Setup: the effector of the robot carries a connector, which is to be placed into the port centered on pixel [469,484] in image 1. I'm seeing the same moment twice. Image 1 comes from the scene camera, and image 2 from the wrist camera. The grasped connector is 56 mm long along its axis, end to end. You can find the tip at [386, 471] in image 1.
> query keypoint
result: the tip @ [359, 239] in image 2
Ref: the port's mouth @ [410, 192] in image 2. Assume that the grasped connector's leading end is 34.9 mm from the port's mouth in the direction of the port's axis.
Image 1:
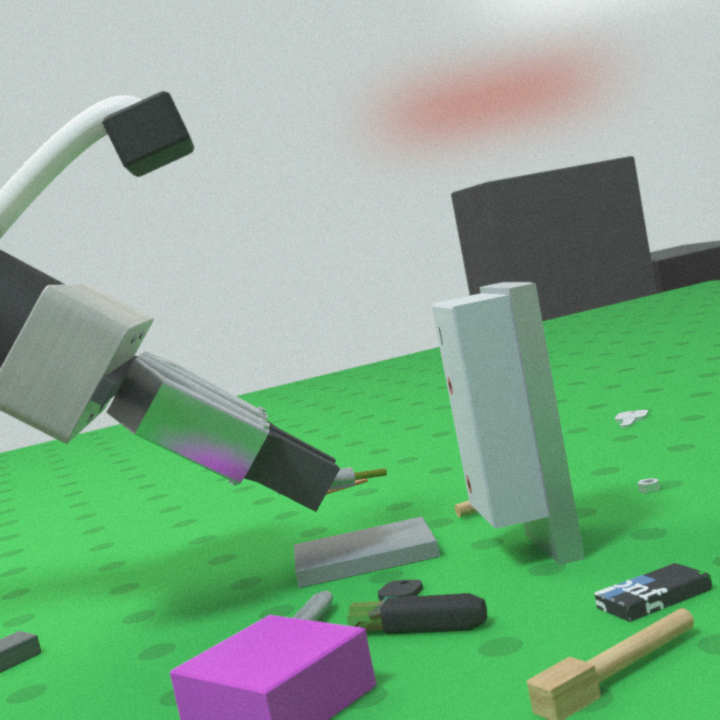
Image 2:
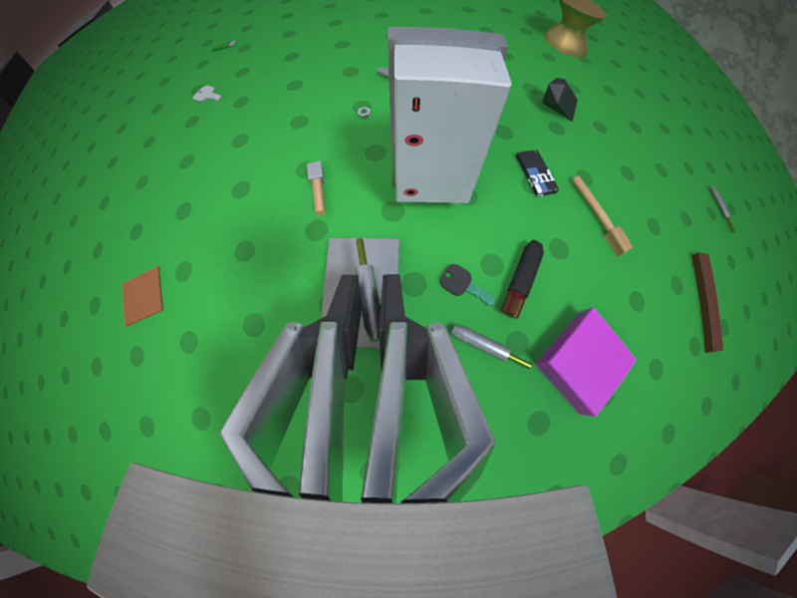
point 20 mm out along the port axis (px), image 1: [428, 493]
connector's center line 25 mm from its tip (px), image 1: [338, 478]
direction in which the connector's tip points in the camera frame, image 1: [0.95, -0.11, 0.29]
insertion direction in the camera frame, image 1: [0.97, -0.21, 0.10]
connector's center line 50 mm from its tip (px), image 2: [374, 327]
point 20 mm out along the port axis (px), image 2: [411, 221]
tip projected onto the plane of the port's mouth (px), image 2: [362, 185]
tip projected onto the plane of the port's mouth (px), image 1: [453, 456]
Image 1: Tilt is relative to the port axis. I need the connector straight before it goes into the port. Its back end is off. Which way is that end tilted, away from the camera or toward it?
Toward the camera.
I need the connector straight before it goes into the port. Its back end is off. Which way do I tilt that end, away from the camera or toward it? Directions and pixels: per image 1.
Away from the camera.
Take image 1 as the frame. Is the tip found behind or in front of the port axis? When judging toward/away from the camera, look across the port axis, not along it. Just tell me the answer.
behind
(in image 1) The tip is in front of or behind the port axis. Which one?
behind
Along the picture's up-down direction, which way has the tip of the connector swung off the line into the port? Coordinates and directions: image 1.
Downward
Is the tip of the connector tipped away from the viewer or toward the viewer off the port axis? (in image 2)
away
